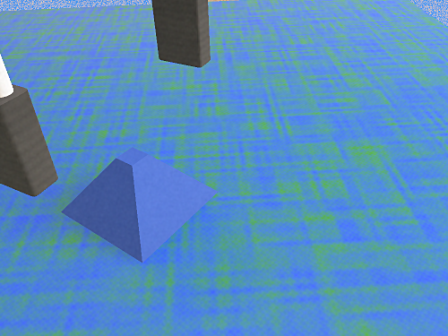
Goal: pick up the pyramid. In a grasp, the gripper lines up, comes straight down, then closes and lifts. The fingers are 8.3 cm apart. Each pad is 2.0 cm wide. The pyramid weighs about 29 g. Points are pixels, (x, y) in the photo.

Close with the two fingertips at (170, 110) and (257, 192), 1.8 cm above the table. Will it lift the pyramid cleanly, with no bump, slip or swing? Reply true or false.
false
